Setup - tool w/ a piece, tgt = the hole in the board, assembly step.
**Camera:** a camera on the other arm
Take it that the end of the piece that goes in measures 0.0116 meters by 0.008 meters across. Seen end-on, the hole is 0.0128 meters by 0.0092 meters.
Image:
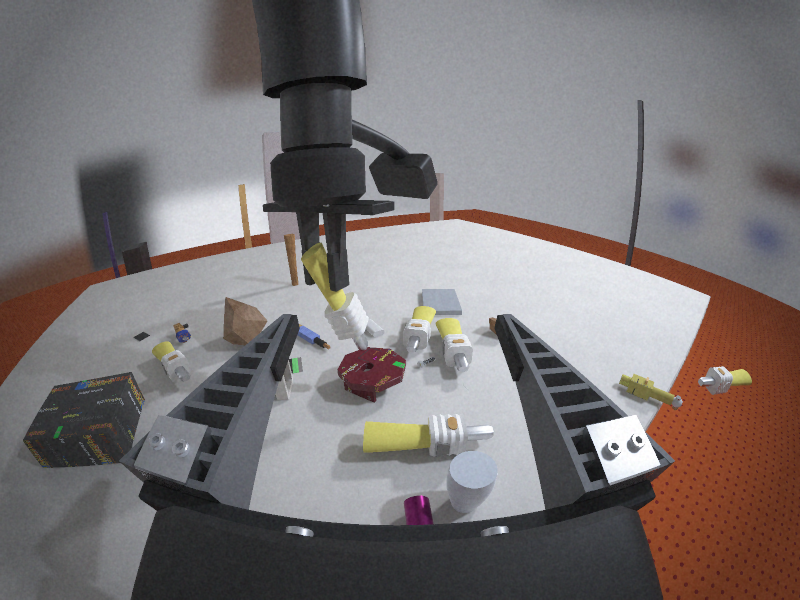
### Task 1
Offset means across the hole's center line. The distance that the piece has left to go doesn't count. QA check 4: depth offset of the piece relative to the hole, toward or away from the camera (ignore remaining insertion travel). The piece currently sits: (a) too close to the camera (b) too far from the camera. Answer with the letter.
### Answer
a

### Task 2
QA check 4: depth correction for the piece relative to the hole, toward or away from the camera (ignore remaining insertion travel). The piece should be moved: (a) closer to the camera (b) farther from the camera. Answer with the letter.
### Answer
b

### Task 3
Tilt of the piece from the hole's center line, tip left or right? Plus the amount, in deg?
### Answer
right, 21 deg

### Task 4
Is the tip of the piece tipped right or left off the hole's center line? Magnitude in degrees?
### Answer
right, 21 deg

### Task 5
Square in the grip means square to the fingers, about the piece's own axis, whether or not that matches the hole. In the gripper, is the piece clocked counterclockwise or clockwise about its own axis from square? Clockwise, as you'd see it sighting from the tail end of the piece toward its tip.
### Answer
counterclockwise

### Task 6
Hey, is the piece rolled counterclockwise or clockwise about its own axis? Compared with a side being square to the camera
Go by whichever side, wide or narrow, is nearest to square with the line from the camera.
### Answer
clockwise

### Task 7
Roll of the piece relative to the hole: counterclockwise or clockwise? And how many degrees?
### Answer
Hard to tell from this view: probably between 2 deg counterclockwise and 33 deg counterclockwise. I'd look again from closer, or from another side.

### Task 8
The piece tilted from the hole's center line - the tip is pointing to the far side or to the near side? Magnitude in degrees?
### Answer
far side, 5 deg

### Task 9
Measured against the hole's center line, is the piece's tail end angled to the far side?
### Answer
no
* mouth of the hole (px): (366, 366)
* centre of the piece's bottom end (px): (364, 347)
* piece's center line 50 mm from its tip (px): (336, 297)
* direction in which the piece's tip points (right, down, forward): [0.36, 0.81, 0.47]
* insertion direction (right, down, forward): [0.02, 0.92, 0.38]
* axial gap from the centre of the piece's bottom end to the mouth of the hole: 24 mm
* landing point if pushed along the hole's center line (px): (366, 371)
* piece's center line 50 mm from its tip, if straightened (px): (360, 289)
